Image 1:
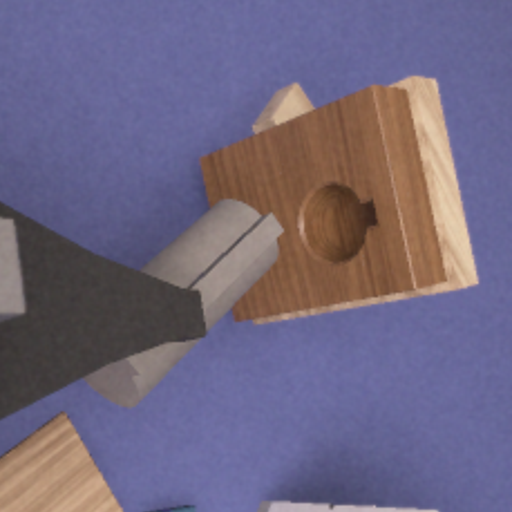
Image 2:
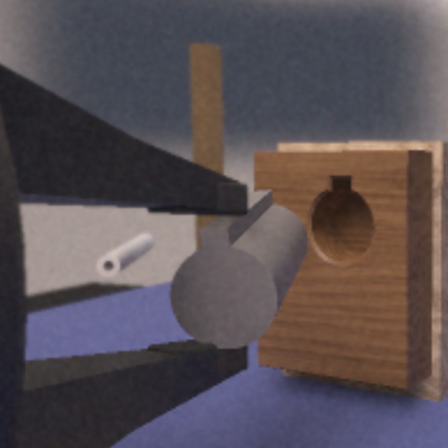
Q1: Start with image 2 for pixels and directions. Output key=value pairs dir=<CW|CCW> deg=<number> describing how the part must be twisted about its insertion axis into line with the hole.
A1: dir=CW deg=4
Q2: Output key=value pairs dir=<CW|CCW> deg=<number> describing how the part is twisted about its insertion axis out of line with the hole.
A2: dir=CCW deg=4
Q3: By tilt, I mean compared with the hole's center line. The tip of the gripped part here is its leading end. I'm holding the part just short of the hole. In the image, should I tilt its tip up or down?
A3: Down
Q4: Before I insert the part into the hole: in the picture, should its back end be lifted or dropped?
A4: Lifted
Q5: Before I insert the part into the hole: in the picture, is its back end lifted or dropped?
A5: Dropped
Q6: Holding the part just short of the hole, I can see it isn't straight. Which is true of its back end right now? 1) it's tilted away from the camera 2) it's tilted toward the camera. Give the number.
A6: 2
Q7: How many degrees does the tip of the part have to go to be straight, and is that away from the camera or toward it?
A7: 27°, toward the camera
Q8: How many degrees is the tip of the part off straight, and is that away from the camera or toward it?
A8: 27°, away from the camera
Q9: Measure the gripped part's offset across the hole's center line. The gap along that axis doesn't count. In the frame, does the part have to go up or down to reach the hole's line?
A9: It has to go up in the frame.
